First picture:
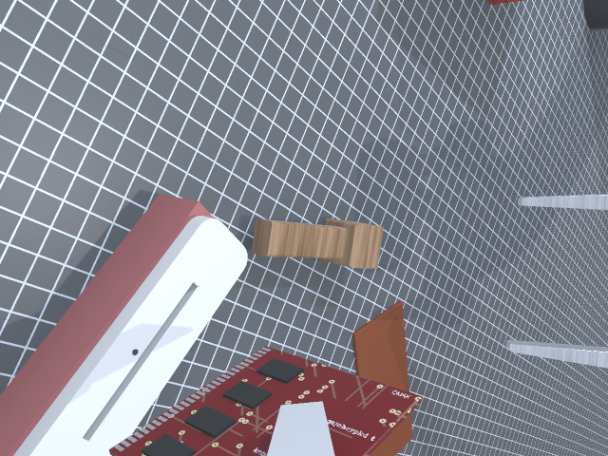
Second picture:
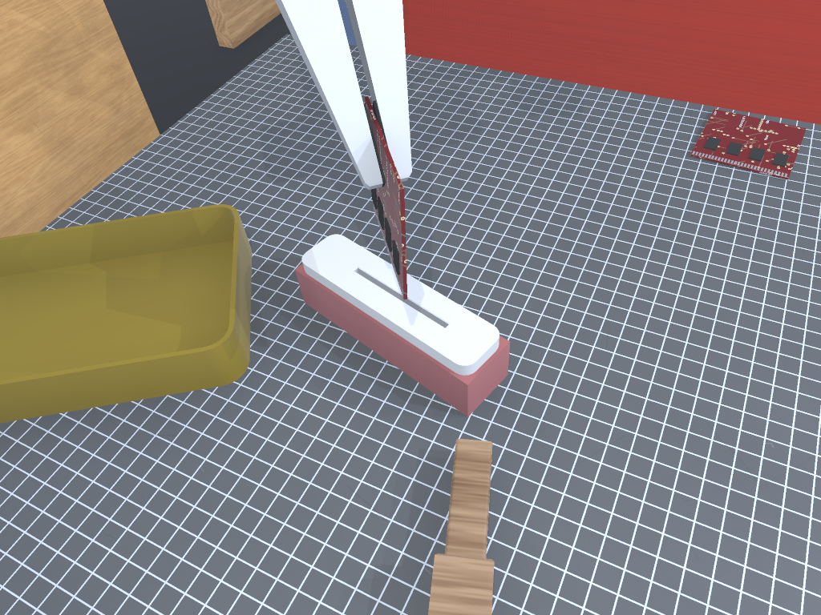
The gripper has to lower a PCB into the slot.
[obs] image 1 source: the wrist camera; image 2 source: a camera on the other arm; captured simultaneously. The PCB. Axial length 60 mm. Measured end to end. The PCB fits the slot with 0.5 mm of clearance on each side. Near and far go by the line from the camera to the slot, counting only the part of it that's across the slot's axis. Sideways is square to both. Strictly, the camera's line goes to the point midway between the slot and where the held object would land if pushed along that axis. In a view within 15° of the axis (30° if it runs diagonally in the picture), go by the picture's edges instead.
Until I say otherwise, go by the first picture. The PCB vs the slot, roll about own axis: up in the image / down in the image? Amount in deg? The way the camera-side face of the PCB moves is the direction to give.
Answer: up, 33°
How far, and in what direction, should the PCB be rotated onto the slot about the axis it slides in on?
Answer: 33 degrees counterclockwise
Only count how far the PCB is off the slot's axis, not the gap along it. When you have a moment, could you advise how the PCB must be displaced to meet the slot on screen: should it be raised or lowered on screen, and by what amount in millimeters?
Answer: Raised, 1.3 mm
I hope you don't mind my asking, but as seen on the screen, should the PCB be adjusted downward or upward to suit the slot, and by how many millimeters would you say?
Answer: Upward, 1.3 mm
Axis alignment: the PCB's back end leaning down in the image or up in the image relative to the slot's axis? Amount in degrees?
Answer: up, 4°
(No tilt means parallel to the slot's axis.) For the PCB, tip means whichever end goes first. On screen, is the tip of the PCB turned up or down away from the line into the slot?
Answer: down
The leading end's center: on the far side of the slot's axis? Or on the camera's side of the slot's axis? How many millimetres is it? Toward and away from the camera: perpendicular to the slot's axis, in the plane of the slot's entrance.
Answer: far side, 1.3 mm
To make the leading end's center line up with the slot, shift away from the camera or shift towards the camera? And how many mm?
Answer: towards, 1.3 mm
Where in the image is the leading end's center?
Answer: (196, 393)
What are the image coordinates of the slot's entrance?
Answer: (144, 358)
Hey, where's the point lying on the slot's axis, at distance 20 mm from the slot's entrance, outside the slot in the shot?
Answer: (177, 377)
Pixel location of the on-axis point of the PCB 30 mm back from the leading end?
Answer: (265, 425)
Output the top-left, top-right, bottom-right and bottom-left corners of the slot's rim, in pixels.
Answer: (193, 283), (198, 287), (89, 441), (83, 438)
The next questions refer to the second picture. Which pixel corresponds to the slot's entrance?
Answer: (399, 295)
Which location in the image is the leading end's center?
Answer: (389, 251)
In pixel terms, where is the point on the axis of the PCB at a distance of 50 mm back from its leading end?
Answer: (384, 161)
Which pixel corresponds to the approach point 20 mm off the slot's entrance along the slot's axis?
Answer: (395, 266)
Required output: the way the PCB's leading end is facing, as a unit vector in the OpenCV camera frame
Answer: [0.02, 0.63, 0.77]
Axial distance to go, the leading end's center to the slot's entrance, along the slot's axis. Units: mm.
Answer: 30.1 mm
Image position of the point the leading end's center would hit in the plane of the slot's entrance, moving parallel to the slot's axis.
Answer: (395, 296)
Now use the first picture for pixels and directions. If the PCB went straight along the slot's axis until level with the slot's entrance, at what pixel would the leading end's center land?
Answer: (144, 363)
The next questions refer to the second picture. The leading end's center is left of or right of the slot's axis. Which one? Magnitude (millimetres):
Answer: left, 1.8 mm
